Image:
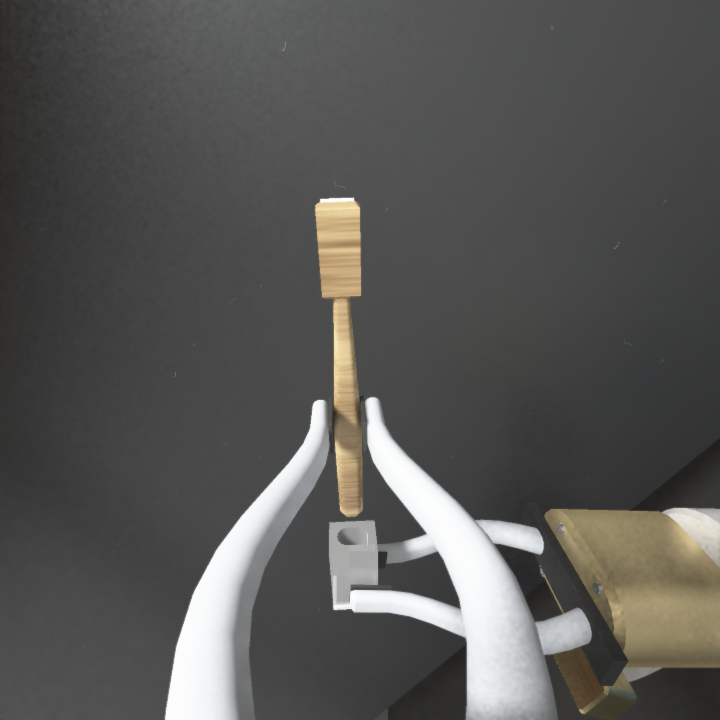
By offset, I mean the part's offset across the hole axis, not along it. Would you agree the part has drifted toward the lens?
No
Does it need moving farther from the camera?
No.
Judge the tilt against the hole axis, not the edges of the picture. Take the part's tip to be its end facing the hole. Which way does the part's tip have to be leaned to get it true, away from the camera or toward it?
Toward
